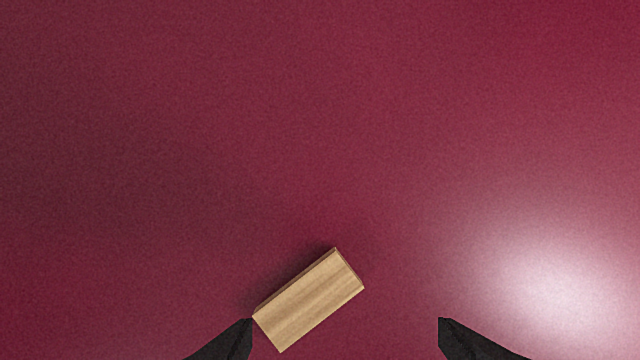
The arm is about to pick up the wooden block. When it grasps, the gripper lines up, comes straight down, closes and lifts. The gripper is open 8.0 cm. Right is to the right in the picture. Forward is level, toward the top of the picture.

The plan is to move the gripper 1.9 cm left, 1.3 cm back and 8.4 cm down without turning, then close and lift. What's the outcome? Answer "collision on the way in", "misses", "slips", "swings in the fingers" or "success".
success

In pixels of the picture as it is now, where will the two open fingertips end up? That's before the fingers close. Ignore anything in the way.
(248, 297) and (367, 296)

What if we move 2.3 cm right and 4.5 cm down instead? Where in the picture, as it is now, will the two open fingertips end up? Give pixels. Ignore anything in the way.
(309, 297) and (452, 296)

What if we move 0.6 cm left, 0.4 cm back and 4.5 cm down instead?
(258, 303) and (400, 303)

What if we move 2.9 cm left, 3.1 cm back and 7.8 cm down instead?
(232, 327) and (354, 327)
